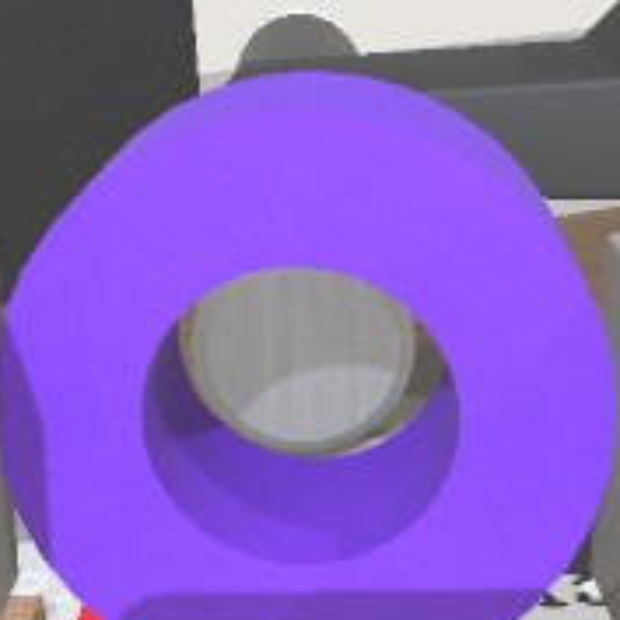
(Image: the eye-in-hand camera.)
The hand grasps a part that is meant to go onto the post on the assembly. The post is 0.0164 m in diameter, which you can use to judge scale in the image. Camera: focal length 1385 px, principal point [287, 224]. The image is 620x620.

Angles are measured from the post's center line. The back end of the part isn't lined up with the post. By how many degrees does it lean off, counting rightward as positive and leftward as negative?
-4°

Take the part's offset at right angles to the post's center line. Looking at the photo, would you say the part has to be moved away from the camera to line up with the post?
Yes

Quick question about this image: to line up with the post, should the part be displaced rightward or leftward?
It should be displaced leftward.

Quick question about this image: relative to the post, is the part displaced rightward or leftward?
It's displaced rightward.

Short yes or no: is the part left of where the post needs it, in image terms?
No
